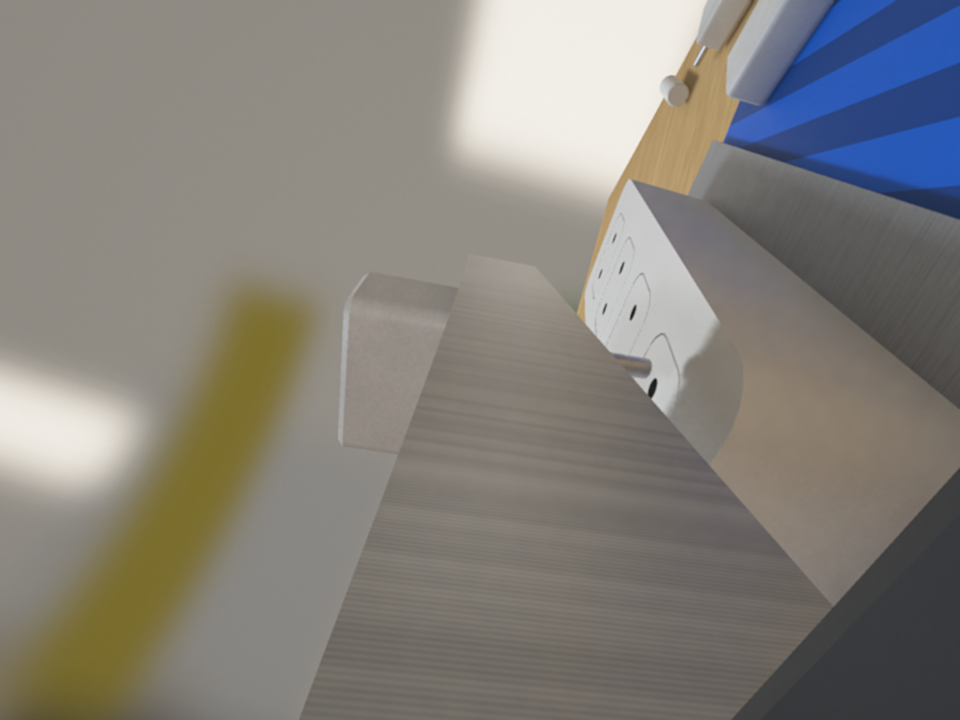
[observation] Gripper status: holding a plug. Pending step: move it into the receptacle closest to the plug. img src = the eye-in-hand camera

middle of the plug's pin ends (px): [633, 405]
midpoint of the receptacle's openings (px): [636, 419]
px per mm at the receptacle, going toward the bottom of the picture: 4.0
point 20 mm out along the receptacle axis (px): [559, 395]
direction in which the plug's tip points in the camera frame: [0.98, 0.16, 0.10]
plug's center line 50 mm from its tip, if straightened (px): [418, 340]
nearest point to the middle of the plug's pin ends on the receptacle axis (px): [614, 412]
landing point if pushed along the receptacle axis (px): [657, 412]
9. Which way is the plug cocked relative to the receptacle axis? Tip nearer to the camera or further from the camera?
further
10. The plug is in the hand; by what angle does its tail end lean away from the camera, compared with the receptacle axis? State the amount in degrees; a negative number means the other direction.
-7
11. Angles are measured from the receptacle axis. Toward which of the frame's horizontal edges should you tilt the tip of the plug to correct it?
Toward the bottom edge
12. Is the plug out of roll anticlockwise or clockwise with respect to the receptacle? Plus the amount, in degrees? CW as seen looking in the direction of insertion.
anticlockwise, 3 degrees
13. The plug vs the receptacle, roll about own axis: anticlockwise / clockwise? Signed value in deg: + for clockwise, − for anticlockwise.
-3
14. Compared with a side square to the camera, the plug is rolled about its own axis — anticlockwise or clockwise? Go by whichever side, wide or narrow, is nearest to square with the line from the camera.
clockwise
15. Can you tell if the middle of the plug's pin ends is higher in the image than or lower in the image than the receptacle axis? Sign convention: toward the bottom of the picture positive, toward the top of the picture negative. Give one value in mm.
-2.8
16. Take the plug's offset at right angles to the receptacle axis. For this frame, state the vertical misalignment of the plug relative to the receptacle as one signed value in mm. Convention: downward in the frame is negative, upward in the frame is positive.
+2.8 mm
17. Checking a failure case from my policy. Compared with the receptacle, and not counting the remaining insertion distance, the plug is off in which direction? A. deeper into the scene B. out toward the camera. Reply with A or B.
B
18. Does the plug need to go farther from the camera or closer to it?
Farther from the camera, by 13.1 mm.
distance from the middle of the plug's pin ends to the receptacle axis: 13.4 mm
